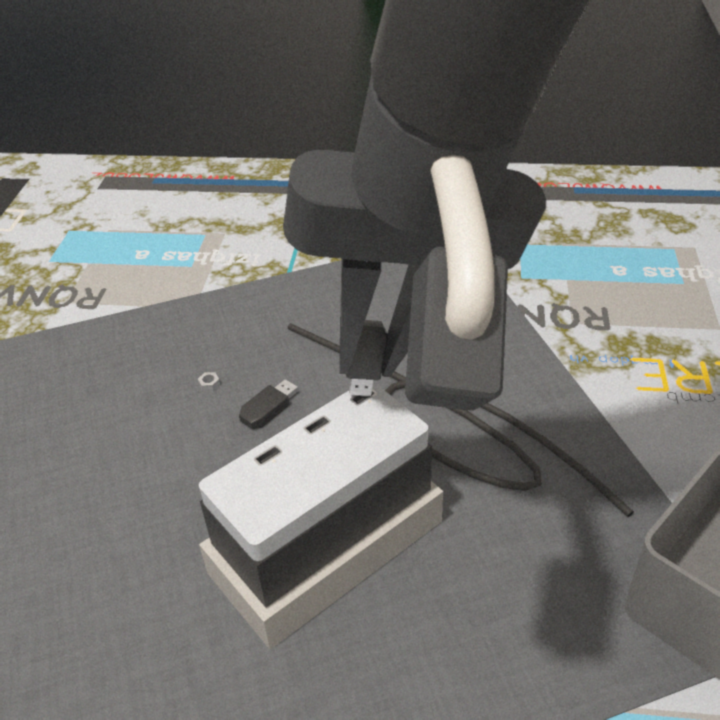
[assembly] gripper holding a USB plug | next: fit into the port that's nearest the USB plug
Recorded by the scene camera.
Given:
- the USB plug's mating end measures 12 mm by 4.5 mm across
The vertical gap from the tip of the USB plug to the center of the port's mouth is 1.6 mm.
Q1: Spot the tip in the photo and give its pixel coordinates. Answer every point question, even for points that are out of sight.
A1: x=359, y=393
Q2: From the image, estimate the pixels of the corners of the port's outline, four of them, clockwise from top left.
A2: x=351, y=399, x=369, y=388, x=375, y=393, x=357, y=404
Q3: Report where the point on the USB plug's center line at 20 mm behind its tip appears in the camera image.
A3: x=364, y=362
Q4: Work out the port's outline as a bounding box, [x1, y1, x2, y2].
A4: [351, 388, 375, 404]
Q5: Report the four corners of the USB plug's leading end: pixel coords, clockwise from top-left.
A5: x=348, y=390, x=370, y=391, x=370, y=396, x=349, y=394
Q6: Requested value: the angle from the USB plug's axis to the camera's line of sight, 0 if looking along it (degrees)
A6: 57°
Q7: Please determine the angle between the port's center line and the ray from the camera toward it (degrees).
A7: 45°
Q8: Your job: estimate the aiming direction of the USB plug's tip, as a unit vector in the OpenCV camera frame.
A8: [-0.13, 0.85, 0.52]
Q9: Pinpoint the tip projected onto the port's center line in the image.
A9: x=363, y=394
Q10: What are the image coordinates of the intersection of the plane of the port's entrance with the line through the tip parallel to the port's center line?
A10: x=359, y=395
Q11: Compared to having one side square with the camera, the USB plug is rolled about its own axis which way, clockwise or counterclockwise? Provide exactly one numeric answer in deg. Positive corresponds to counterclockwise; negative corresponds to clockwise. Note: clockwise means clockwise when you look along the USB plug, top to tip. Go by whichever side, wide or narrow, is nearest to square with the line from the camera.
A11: +10
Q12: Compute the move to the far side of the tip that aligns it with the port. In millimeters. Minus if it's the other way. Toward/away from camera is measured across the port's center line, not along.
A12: -1.1
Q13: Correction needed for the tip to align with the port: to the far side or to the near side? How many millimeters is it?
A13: Near side, 1.1 mm
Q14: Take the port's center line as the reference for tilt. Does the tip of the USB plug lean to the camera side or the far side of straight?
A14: It leans to the camera side, by 11°.
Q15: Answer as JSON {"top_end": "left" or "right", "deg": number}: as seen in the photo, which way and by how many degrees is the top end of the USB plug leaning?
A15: {"top_end": "right", "deg": 10}
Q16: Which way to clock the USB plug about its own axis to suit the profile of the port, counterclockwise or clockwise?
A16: Counterclockwise
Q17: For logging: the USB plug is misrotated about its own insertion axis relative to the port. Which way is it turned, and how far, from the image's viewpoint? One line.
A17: clockwise 35 degrees
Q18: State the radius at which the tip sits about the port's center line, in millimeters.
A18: 2.1 mm
